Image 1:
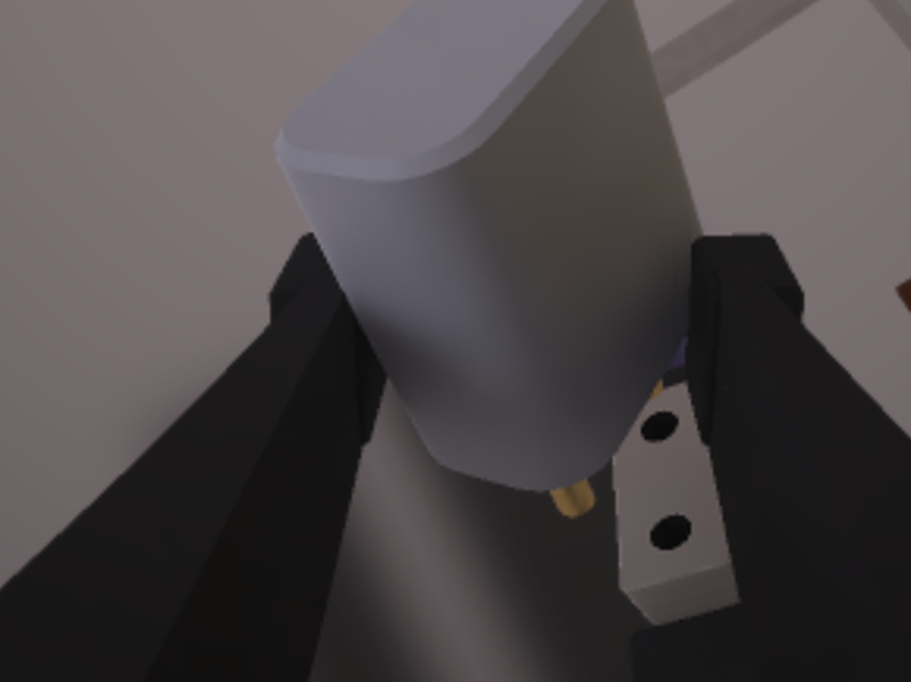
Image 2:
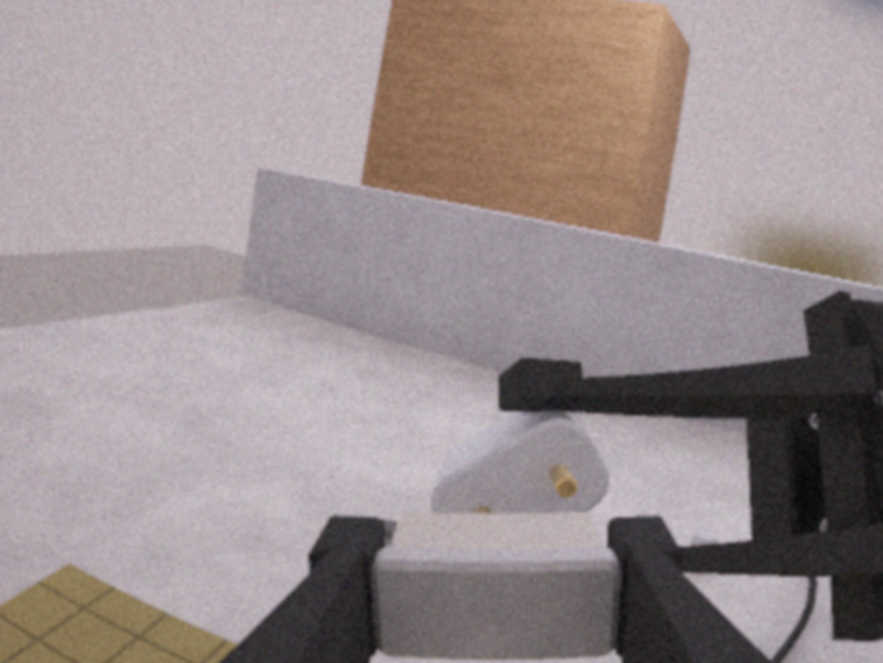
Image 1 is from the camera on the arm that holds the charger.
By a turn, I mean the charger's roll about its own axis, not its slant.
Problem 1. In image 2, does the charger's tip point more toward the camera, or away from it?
Toward
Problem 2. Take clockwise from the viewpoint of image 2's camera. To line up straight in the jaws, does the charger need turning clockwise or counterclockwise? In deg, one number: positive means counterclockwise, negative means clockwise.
-30
